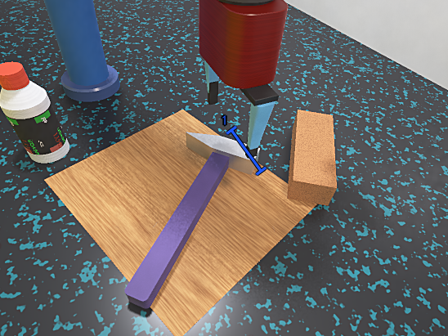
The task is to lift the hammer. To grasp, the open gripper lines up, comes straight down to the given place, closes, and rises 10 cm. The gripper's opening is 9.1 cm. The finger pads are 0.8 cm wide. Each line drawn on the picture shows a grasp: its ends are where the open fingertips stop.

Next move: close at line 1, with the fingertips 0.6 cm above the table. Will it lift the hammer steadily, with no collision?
No
